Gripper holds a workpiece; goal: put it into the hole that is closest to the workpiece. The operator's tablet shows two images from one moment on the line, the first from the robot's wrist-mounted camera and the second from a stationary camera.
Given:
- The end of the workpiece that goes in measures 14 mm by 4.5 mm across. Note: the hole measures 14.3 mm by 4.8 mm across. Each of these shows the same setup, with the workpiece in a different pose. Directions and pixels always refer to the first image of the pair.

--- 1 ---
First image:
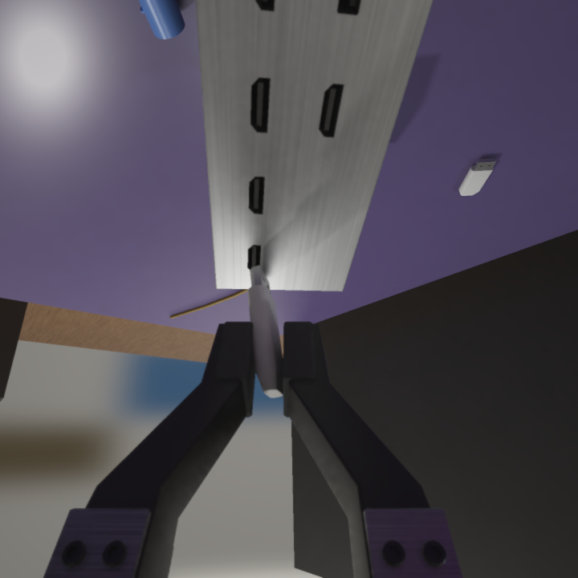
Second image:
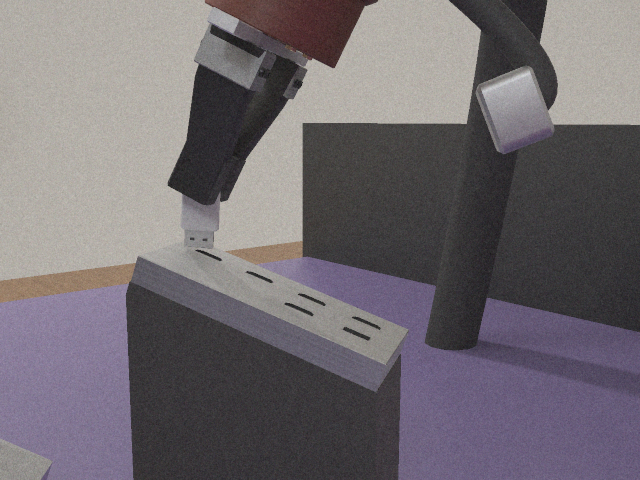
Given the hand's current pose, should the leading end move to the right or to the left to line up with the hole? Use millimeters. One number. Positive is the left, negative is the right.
2

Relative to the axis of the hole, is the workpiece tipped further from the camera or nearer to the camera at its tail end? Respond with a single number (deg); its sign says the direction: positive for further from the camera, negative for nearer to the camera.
12

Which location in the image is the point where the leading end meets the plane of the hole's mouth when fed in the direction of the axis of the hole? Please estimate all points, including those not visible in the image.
(259, 269)

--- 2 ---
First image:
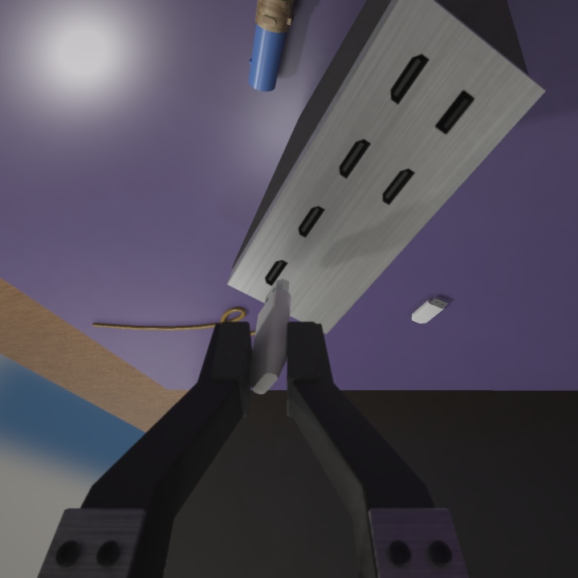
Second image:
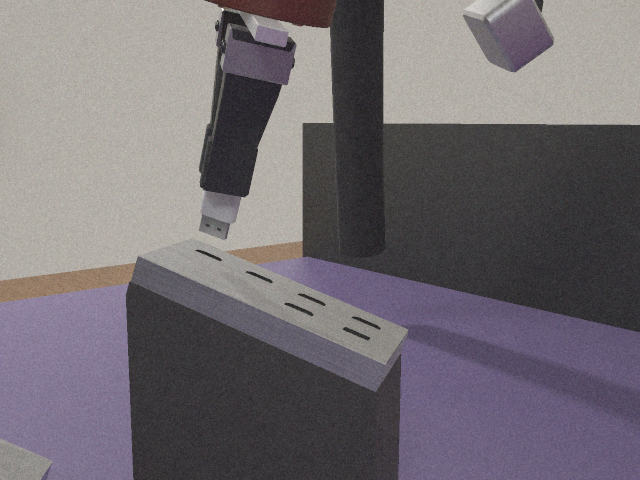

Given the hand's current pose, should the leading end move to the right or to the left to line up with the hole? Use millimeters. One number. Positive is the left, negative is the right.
2

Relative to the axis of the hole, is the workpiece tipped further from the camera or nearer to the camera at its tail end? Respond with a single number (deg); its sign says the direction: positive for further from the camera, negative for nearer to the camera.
4

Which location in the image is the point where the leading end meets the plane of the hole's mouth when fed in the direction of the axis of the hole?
(279, 274)
